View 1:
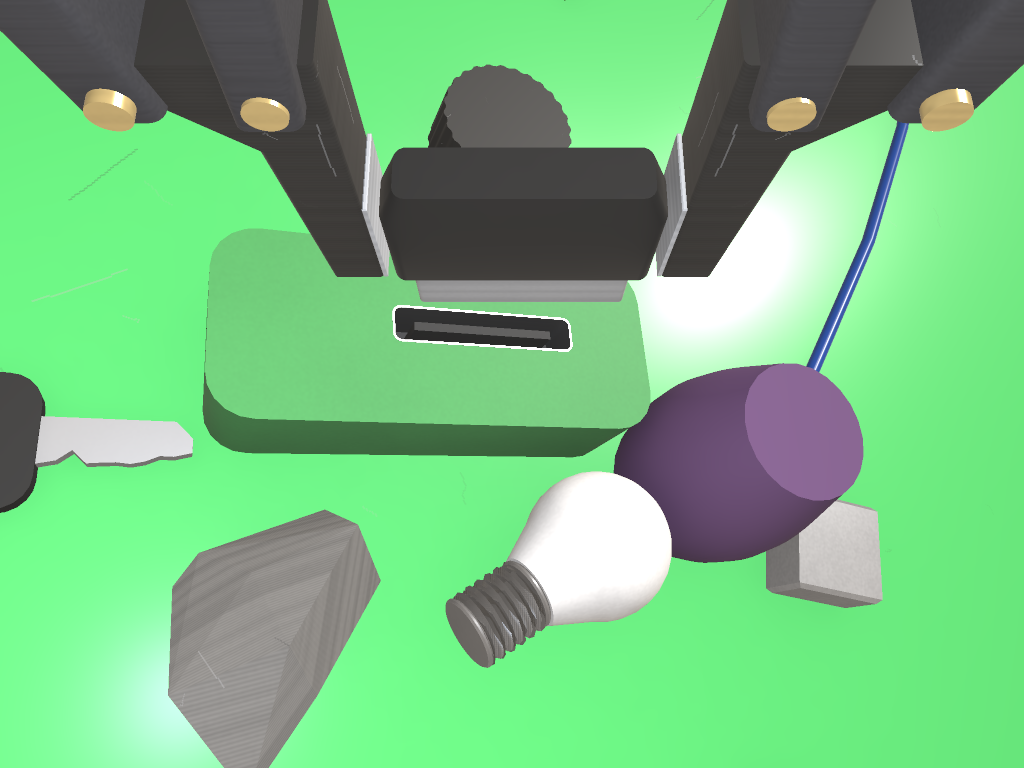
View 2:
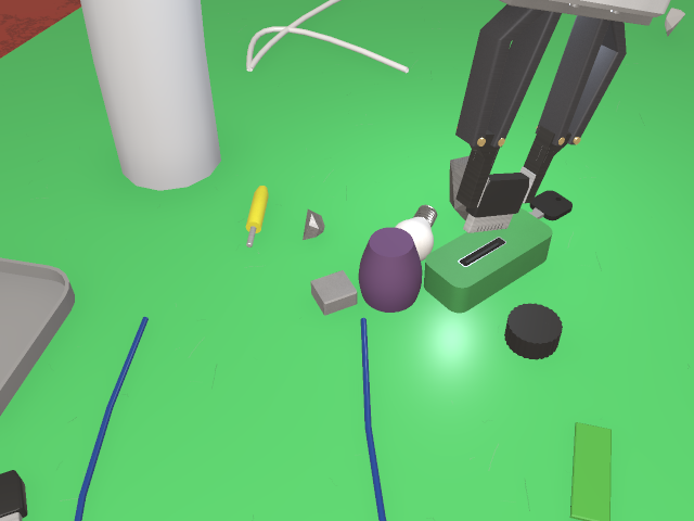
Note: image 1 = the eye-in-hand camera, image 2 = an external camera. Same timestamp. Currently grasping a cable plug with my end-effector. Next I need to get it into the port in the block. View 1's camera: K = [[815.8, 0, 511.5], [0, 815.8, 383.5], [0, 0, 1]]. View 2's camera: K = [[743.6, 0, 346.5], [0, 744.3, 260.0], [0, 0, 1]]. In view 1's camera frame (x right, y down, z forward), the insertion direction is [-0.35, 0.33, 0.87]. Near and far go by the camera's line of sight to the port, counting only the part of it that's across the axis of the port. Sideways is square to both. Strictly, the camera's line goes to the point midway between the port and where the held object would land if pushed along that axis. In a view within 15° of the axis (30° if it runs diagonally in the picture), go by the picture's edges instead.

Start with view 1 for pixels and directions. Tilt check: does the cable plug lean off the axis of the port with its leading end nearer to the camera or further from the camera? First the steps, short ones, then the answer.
Leading end at [521, 287]
30 mm back along its center line: [523, 192]
If it were straight, that would be at [599, 192]
The difference has a component of 39.6 px nearer to the camera
At about 5.64 px/mm, that's 39.6 / 5.64 = 7.0 mm
Its rear end leans asin(7.0 / 30) = 13° that way, so its leading end points further from the camera
Answer: Further
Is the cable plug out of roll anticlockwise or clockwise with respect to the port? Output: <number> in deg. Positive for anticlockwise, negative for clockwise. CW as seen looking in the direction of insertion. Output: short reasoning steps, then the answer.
Across its leading end, its midline runs from [420, 287] to [621, 287]
Matched to the port, that would run from [420, 294] to [621, 280]
So it's rolled about 5° clockwise
Answer: -5
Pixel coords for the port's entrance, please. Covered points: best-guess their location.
[485, 329]
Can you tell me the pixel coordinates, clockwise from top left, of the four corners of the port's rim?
[394, 306], [567, 320], [571, 350], [395, 338]
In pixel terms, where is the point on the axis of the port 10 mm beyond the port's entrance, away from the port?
[503, 307]
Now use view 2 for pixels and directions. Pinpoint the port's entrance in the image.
[482, 251]
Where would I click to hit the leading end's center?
[485, 228]
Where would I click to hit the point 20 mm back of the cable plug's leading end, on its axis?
[497, 199]
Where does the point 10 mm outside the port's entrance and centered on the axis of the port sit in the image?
[484, 239]
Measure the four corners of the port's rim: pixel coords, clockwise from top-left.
[458, 261], [499, 237], [506, 242], [465, 267]
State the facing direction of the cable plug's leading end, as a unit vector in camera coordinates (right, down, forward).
[-0.25, 0.84, 0.49]
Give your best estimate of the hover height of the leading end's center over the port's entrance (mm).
18.6 mm
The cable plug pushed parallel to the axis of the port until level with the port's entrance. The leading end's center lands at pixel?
[482, 251]
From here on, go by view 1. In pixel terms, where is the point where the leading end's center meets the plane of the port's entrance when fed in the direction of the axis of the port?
[485, 330]
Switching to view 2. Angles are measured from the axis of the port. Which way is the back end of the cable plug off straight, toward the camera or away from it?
Away from the camera, by 17°.
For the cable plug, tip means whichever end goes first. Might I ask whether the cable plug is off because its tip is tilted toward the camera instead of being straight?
Yes
